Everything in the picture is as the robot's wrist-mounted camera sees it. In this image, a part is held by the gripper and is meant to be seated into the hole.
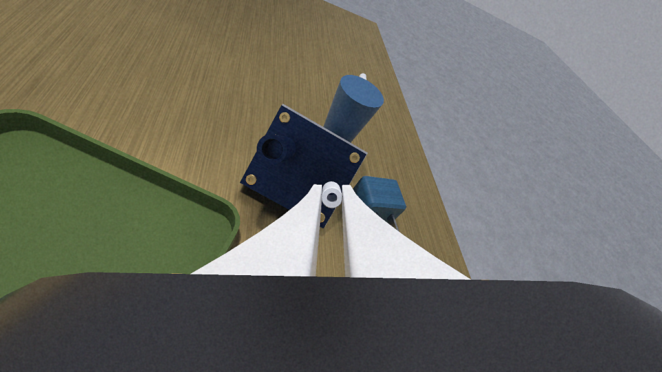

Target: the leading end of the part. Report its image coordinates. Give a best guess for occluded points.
(331, 190)

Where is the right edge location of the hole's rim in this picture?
(281, 149)

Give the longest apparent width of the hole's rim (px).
20 px

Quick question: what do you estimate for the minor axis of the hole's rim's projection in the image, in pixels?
20 px

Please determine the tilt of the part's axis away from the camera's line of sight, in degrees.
8°

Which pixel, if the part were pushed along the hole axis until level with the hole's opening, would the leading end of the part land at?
(330, 185)

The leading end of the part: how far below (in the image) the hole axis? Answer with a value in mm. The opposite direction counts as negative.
17.2

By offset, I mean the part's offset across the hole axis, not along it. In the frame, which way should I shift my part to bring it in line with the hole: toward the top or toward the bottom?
top

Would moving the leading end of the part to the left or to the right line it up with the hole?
Left

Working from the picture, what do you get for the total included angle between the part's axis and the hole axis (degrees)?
0°
